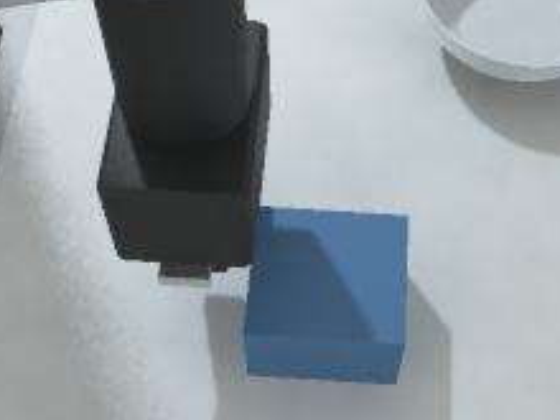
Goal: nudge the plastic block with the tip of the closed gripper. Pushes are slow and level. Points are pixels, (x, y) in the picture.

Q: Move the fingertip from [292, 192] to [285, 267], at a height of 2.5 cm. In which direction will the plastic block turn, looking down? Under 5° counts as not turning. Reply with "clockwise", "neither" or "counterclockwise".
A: counterclockwise
